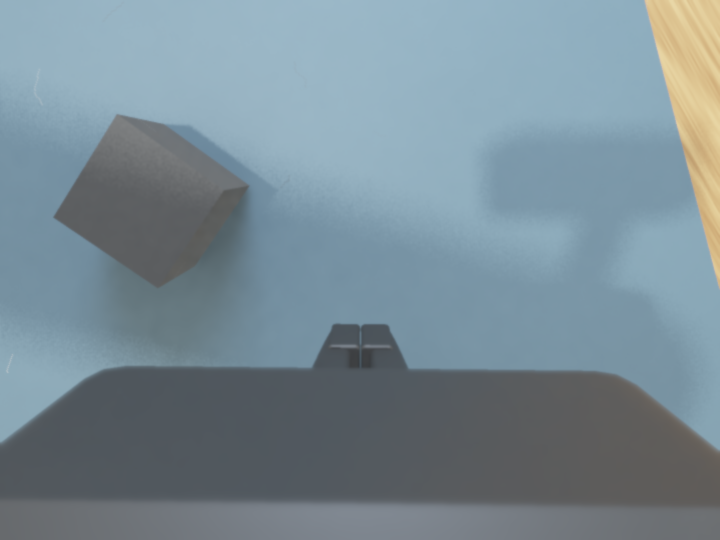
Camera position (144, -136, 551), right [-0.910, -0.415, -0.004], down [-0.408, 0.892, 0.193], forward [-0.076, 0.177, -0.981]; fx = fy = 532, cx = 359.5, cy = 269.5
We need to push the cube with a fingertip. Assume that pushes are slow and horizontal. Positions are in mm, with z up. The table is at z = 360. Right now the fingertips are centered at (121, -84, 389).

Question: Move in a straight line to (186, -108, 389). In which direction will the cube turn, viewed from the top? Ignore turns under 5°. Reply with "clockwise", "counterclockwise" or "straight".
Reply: counterclockwise
